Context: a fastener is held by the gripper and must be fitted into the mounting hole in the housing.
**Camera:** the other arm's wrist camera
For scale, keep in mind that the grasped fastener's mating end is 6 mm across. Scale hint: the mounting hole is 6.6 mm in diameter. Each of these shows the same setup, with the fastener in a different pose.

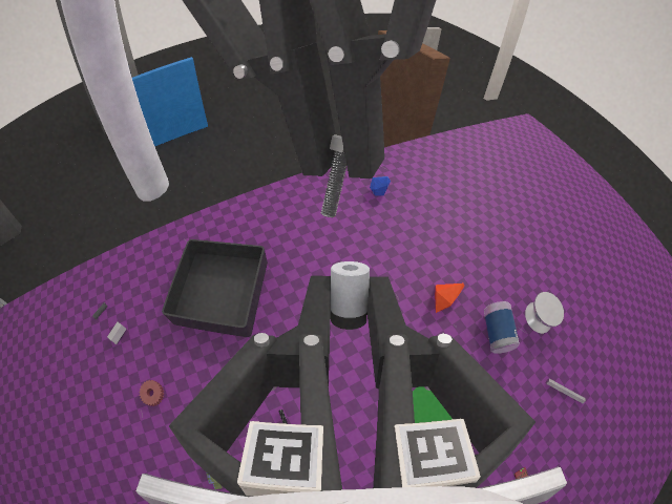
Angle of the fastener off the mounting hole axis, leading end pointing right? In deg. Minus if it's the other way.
-12

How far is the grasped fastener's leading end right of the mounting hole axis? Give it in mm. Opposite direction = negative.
-9
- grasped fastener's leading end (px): (328, 215)

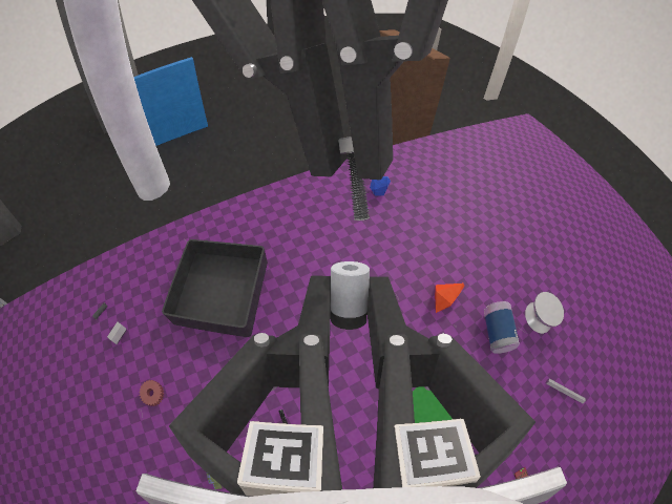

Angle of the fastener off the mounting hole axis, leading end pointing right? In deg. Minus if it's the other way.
9

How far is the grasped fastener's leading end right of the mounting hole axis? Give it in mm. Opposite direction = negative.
4
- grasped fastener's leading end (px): (361, 219)

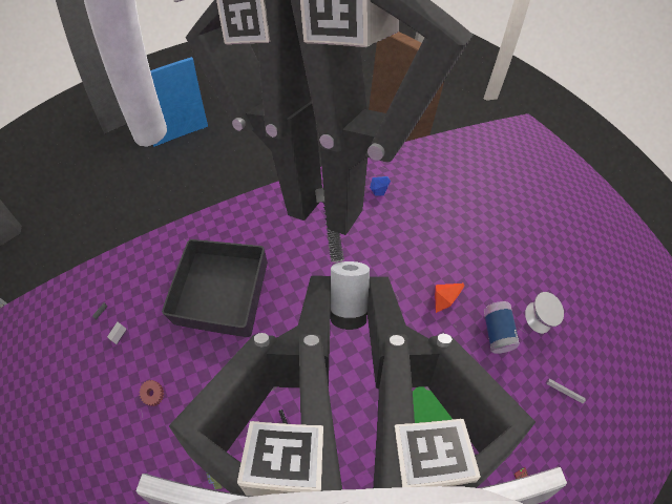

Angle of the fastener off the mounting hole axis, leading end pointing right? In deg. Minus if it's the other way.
9

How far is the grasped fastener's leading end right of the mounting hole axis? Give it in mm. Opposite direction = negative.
-5
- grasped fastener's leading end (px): (337, 260)

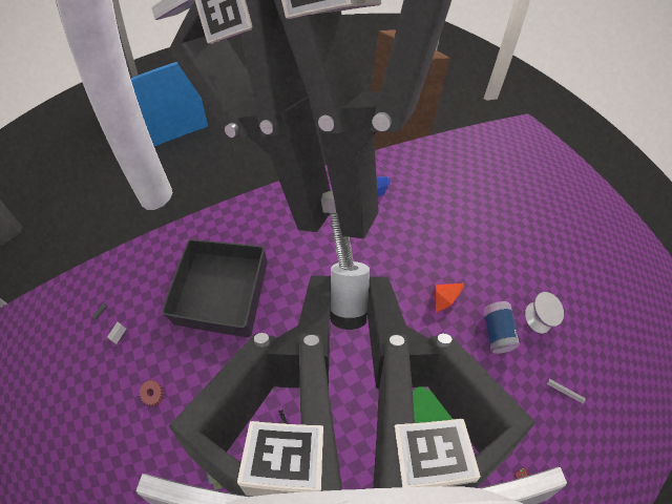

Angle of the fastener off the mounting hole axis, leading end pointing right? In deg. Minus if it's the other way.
9

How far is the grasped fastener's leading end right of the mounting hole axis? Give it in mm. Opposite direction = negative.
-2
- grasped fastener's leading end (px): (346, 265)

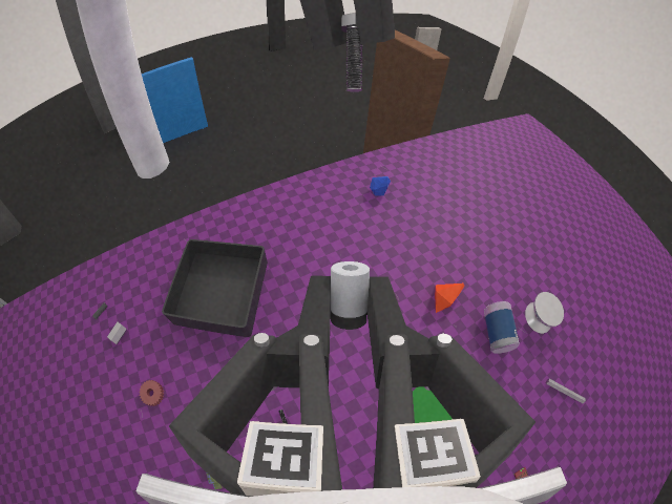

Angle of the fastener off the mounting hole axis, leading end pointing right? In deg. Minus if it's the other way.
0

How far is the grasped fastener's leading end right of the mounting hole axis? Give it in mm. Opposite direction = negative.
0
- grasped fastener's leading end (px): (354, 90)

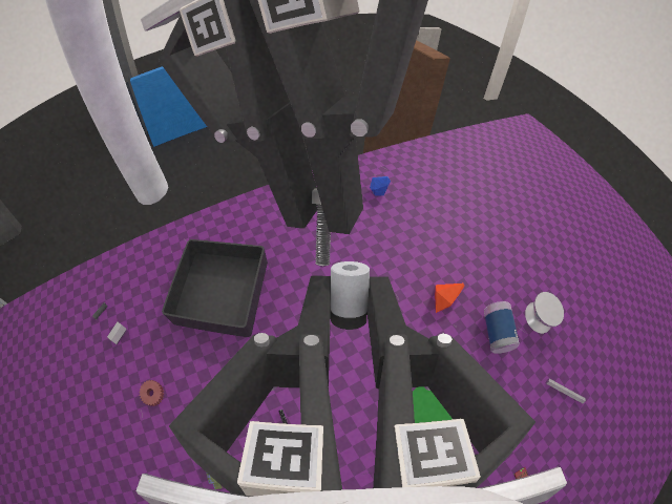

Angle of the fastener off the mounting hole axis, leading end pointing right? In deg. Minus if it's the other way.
-2

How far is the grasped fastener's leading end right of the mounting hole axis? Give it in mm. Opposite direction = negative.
-11
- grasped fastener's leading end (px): (322, 263)

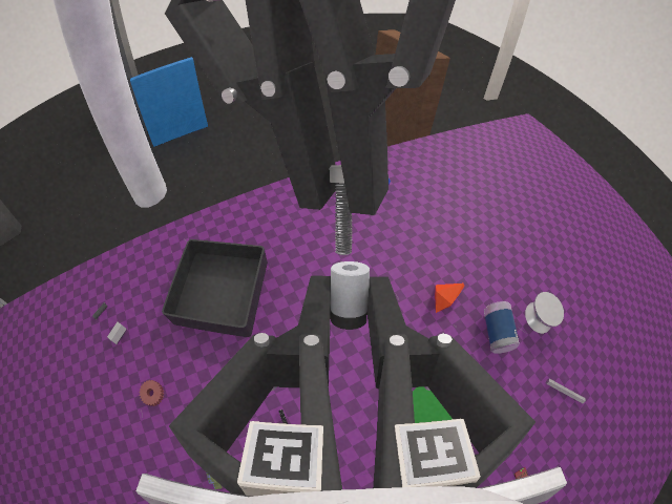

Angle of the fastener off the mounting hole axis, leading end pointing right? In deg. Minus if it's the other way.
1

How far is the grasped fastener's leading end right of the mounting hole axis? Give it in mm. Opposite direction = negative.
-3
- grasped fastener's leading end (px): (343, 252)

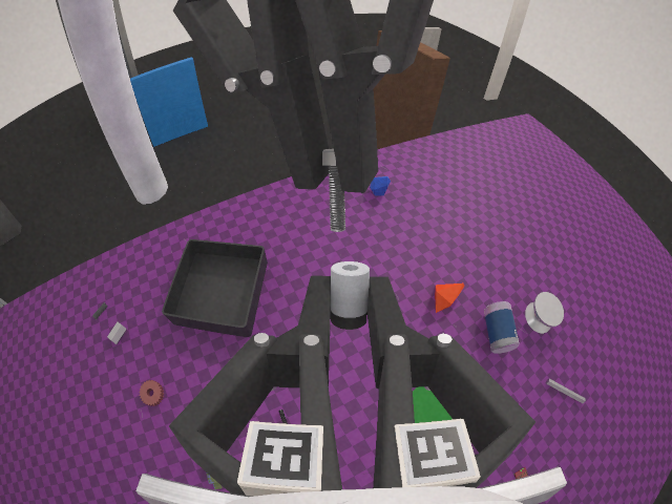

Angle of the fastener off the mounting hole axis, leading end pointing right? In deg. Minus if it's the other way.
2

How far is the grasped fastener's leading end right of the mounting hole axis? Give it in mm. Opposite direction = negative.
-5
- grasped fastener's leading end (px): (337, 229)
